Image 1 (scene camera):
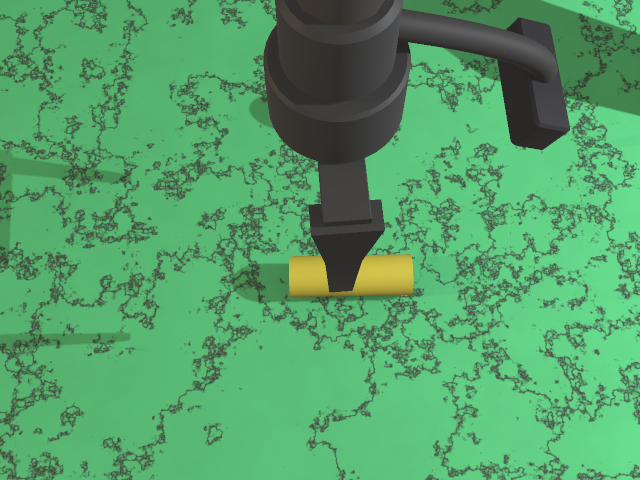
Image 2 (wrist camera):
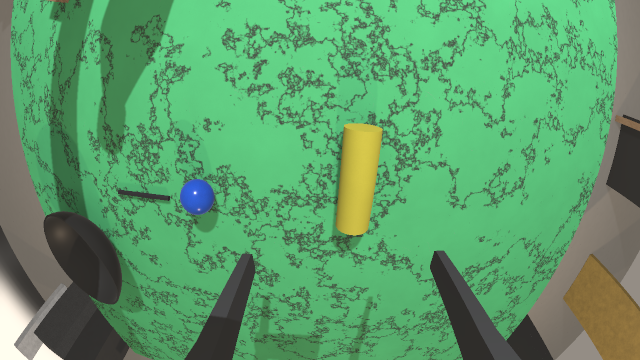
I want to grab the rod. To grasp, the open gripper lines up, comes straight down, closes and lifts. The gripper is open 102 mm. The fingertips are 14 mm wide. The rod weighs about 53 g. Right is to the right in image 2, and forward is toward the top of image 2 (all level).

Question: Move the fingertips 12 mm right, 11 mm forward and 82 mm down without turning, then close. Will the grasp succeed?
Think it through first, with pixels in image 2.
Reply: Open fingertips: (291, 183) and (414, 182)
Their height above the table: 16 mm
Way in: clear.
The fingers overlap it by 14 mm from their tips.
Width at the pads: 29 mm
Once gripped, the pads press on it about 5° from head-on.
Weight: about 53 g
Center of mass: (357, 180), 2 mm horizontally from the middle of where it's gripped
The pads can hold that.
Answer: Yes

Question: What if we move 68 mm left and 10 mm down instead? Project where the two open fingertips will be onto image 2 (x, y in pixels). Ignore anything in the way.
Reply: (164, 241) and (315, 250)

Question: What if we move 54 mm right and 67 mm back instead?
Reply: (343, 329) and (468, 314)
